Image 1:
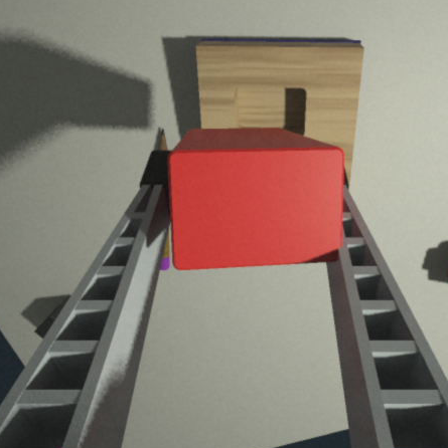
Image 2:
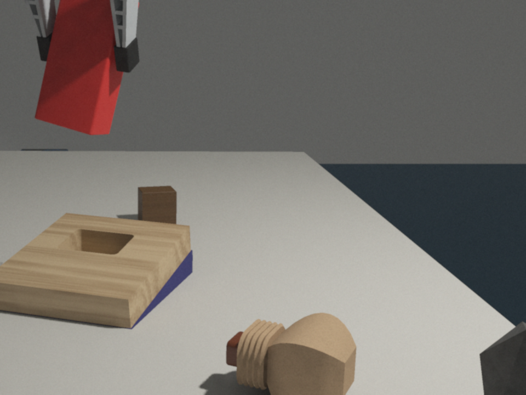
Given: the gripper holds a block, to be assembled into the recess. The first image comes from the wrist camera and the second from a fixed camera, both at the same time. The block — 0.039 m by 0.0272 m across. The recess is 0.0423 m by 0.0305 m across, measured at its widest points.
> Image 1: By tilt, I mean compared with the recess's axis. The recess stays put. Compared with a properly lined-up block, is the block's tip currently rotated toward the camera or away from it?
The tip is rotated 19° away from the camera.

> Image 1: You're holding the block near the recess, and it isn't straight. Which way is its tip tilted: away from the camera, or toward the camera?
away

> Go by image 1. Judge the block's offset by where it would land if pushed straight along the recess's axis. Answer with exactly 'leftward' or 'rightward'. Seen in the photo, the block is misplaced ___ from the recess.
leftward

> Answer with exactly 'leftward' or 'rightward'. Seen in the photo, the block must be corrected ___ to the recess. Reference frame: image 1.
rightward
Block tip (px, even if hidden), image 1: (235, 160)
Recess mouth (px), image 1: (269, 112)
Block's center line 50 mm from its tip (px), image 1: (246, 181)
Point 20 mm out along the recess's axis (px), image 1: (267, 123)
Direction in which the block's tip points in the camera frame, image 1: [-0.13, -0.17, 0.98]
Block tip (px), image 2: (72, 126)
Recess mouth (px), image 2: (96, 241)
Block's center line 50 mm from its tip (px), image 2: (90, 47)
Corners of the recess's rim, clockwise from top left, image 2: (55, 248), (77, 228), (135, 234), (116, 255)
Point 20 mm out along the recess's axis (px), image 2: (93, 213)
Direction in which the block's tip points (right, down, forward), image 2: [-0.26, 0.95, 0.16]
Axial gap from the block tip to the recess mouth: 76.5 mm
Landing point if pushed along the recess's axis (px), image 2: (84, 238)
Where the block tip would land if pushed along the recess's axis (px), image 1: (253, 108)

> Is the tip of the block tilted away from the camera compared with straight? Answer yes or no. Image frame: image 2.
no

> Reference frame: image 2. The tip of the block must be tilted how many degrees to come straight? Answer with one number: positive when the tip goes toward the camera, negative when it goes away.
-9°

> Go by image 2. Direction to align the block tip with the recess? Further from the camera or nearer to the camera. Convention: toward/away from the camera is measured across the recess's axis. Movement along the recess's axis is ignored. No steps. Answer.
Nearer

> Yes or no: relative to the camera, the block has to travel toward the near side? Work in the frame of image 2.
Yes
